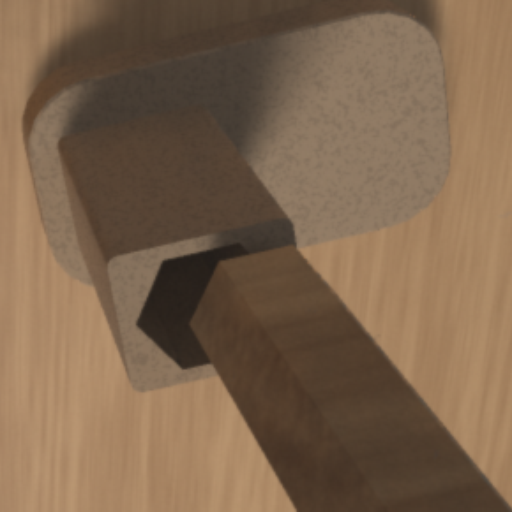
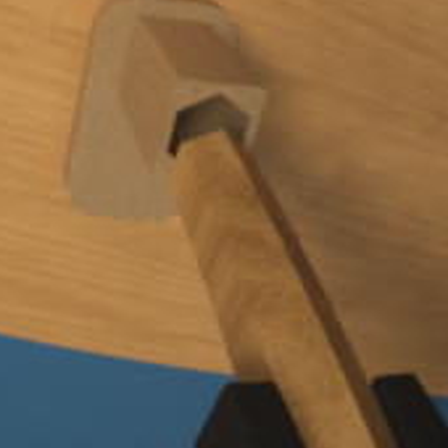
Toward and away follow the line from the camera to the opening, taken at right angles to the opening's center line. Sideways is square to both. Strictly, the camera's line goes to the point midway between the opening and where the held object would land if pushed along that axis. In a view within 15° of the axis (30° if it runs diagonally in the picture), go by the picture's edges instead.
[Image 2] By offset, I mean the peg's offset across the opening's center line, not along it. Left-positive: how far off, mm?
3 mm
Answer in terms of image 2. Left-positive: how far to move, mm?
-3 mm
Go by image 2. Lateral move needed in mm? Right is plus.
3 mm
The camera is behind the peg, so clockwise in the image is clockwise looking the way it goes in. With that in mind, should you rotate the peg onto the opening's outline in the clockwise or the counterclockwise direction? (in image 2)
Rotate it in the counterclockwise direction.
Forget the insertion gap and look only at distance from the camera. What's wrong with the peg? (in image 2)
Too far from the camera.
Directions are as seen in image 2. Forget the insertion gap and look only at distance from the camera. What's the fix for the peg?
Move it toward the camera.
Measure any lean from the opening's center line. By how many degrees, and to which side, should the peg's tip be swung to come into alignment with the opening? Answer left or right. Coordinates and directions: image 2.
2 degrees, left
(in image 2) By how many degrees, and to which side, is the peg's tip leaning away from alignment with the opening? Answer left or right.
2 degrees, right
